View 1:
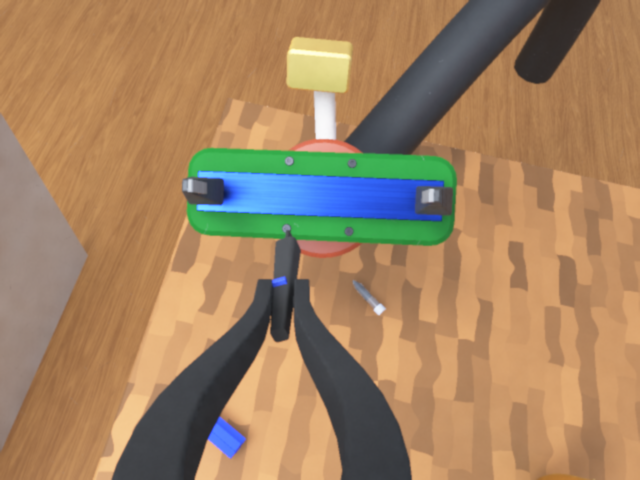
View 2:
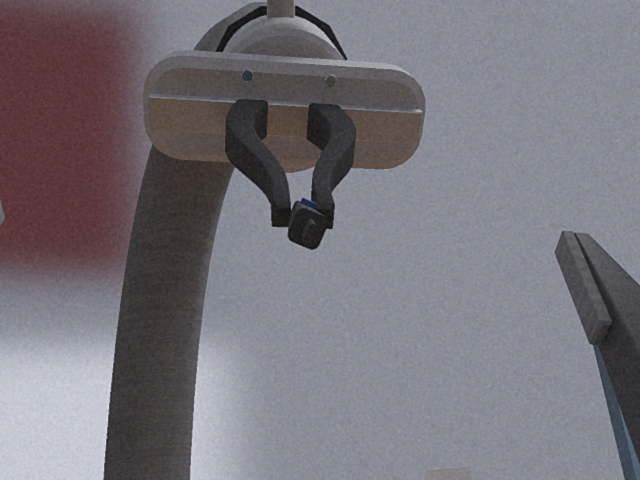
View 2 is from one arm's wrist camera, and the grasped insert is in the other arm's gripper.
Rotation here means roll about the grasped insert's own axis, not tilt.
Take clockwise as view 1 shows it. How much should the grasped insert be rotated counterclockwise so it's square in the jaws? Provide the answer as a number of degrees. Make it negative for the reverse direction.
-21

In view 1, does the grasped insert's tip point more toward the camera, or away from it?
away

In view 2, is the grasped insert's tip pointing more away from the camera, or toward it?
toward
